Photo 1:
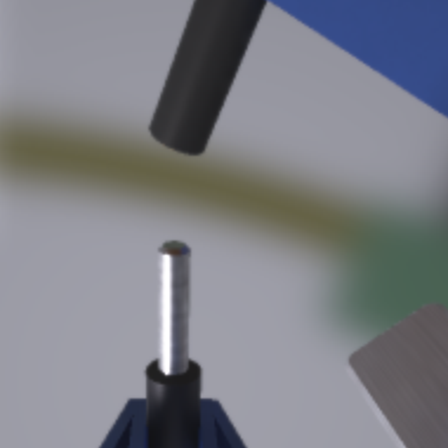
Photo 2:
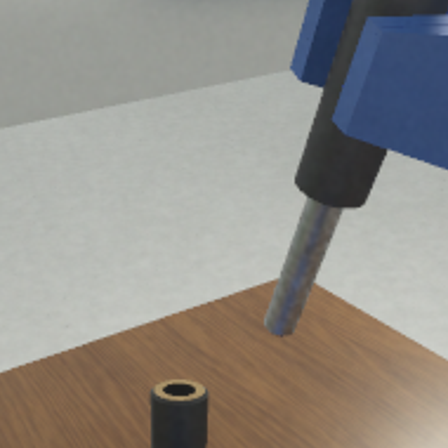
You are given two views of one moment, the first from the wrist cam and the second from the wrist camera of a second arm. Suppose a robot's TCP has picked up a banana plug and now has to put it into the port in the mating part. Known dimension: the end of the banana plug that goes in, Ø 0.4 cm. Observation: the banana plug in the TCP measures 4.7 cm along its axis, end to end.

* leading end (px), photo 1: (174, 244)
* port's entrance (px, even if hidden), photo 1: (175, 142)
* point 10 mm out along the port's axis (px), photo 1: (148, 211)
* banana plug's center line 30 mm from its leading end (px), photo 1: (173, 439)
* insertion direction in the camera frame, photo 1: [0.37, -0.74, -0.56]
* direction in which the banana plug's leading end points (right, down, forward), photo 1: [0.01, -0.84, -0.54]
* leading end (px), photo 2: (277, 329)
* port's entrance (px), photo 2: (179, 390)
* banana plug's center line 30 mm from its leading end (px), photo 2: (380, 56)
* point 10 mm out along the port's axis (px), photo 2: (180, 314)
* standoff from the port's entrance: 8 mm
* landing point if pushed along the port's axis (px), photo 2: (272, 390)
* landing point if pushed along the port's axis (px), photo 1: (200, 183)
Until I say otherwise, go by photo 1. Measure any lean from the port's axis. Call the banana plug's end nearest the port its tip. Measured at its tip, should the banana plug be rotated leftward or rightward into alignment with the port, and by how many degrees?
Rightward, 22°
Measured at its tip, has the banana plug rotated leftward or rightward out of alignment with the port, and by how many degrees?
Leftward, 22°
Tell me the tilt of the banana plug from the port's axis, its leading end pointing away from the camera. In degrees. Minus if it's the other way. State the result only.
+1
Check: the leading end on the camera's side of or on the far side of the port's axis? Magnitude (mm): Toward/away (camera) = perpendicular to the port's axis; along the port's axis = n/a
camera's side, 11 mm
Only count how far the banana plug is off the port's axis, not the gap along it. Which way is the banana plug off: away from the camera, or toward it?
toward
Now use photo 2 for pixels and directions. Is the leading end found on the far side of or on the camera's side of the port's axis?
far side
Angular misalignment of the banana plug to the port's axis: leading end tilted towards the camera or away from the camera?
away
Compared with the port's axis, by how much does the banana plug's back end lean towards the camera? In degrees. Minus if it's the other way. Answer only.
+19
